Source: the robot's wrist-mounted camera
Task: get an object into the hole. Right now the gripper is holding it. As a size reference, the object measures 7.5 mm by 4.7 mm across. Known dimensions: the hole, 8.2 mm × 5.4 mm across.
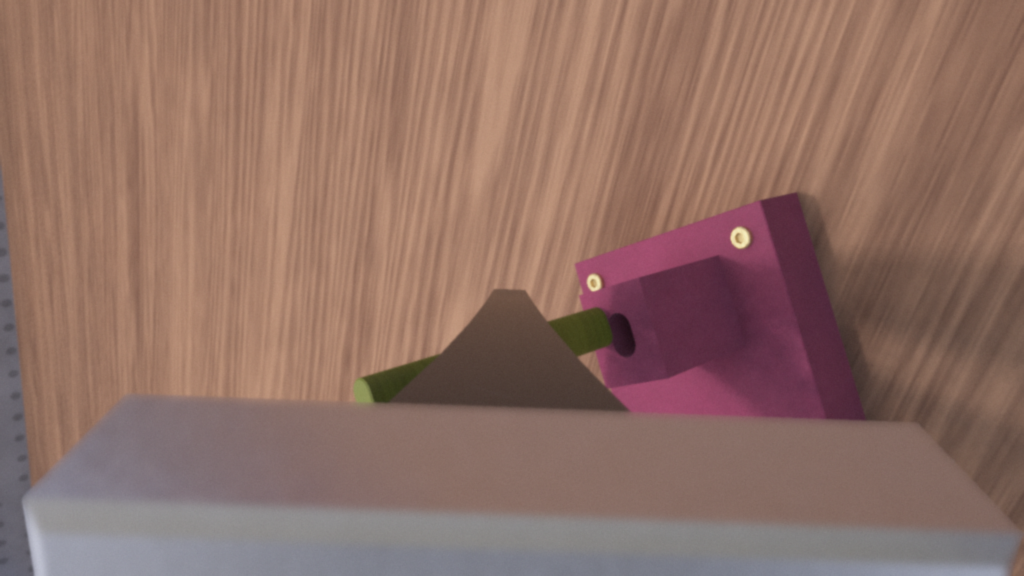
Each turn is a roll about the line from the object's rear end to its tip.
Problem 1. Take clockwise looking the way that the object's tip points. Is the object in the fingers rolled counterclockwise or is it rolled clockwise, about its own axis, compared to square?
Counterclockwise
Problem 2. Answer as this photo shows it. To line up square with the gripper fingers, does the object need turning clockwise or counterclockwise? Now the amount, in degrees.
Clockwise, 30 degrees
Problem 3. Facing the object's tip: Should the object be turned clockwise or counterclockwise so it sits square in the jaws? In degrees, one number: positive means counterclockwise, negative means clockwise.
30
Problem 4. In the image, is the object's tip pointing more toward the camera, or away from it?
Away
